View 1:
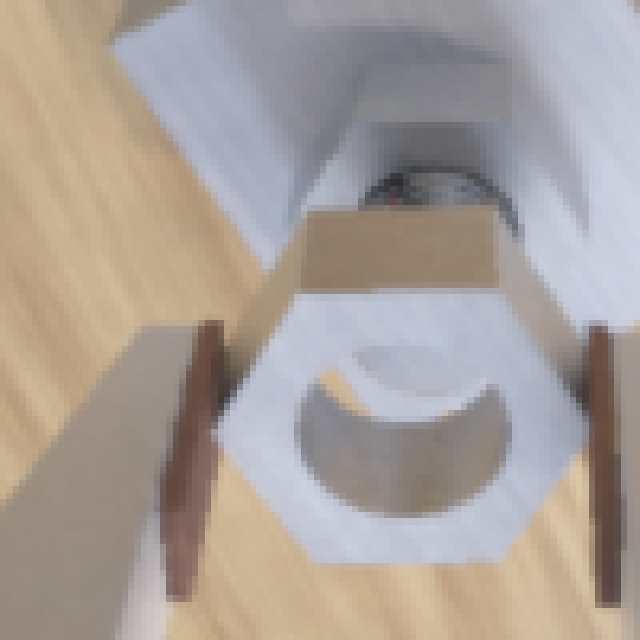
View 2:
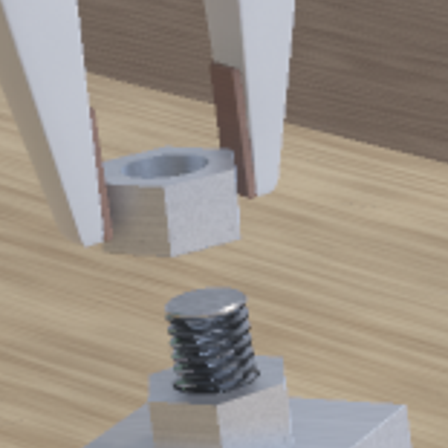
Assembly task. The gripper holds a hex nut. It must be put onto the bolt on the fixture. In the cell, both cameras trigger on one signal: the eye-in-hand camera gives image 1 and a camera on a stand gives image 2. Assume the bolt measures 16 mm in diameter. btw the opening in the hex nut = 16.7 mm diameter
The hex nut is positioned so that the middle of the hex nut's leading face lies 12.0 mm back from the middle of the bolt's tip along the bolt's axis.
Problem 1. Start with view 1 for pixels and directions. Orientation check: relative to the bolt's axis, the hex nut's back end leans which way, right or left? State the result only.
right
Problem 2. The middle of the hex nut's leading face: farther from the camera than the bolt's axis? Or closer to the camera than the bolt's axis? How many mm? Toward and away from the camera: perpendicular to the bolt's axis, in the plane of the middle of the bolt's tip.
6.1 mm closer
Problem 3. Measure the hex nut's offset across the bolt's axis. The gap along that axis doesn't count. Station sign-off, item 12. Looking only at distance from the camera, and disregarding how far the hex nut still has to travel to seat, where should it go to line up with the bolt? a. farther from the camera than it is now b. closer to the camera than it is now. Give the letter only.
a
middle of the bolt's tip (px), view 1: (430, 328)
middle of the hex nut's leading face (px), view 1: (404, 340)
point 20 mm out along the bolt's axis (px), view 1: (422, 457)
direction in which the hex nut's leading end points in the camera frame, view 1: [-0.05, -0.32, 0.95]
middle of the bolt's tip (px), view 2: (205, 300)
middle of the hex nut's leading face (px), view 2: (172, 235)
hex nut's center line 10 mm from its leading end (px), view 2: (167, 184)
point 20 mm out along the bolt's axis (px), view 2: (190, 198)
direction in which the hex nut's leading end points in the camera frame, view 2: [0.08, 0.97, 0.24]
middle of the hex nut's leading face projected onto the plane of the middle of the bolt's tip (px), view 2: (181, 295)
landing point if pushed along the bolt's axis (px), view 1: (410, 267)
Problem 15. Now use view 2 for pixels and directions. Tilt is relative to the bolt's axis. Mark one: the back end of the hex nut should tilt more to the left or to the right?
left
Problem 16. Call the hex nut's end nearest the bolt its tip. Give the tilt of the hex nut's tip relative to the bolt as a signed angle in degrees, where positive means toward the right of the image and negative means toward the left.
-1.9°
